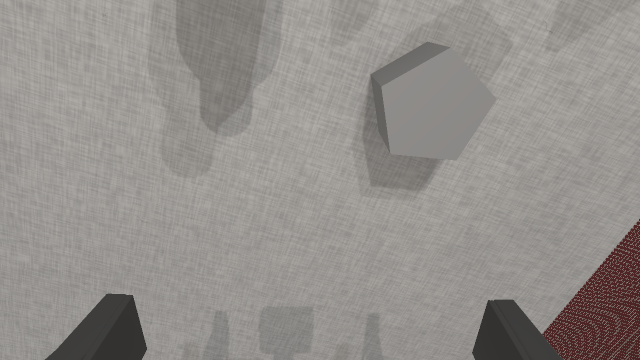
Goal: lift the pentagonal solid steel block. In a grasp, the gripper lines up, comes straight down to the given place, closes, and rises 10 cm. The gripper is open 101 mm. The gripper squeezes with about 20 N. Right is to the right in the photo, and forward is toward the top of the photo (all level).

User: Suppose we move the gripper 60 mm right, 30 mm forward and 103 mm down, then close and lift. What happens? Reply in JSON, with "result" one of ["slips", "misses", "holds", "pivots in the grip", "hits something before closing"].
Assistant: {"result": "holds"}

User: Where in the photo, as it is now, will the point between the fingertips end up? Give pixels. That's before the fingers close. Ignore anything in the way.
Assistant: [427, 127]

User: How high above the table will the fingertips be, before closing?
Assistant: 29 mm

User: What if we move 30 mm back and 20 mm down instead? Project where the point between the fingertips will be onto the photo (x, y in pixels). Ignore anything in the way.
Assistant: [313, 339]

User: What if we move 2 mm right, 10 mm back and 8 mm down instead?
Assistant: [318, 327]

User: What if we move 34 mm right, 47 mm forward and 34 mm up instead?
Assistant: [526, 279]

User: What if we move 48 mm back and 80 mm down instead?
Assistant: [314, 274]

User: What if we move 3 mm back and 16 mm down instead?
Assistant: [312, 295]

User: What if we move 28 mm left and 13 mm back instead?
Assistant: [224, 354]

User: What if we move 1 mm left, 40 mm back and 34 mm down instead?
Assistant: [311, 327]
